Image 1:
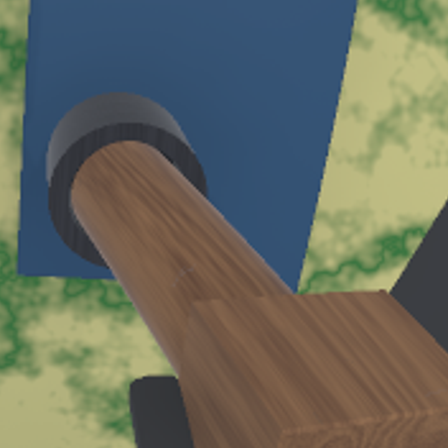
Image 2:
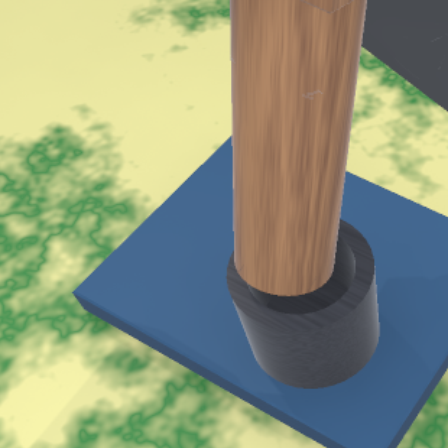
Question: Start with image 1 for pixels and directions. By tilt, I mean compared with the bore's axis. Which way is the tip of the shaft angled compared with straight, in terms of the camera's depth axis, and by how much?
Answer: Toward the camera, 7.9°

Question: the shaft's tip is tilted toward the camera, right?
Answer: yes

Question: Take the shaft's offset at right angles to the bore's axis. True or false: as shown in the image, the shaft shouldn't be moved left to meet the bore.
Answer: True

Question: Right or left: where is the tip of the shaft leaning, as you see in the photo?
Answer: left

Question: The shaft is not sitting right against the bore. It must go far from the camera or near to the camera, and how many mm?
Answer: Far from the camera, by 3.6 mm.

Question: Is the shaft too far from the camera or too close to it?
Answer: Too close to the camera, by 3.6 mm.
